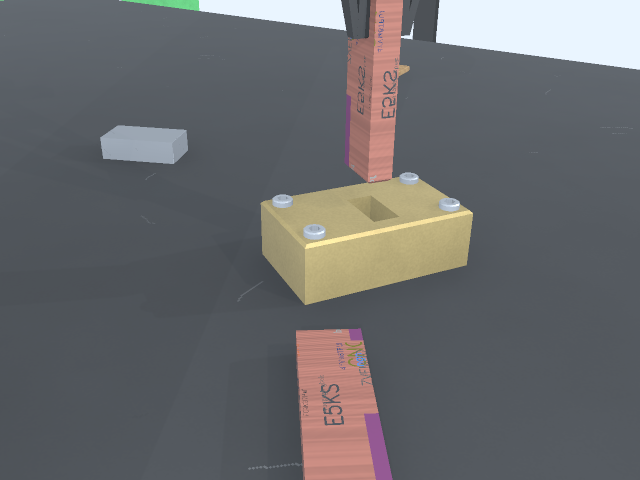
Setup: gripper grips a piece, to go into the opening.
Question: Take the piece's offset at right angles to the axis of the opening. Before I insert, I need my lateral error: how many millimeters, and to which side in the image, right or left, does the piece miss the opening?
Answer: 2.1 mm, left
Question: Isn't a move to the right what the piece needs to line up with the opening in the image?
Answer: Yes
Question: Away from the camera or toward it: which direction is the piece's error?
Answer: Toward the camera.
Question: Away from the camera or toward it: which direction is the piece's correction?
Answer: Away from the camera.
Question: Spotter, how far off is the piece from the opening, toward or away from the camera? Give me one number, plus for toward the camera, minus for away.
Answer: +1.2 mm
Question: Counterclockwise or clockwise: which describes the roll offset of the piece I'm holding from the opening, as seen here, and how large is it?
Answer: Clockwise, 3°.
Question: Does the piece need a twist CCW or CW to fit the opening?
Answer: It needs a 3° twist CCW.
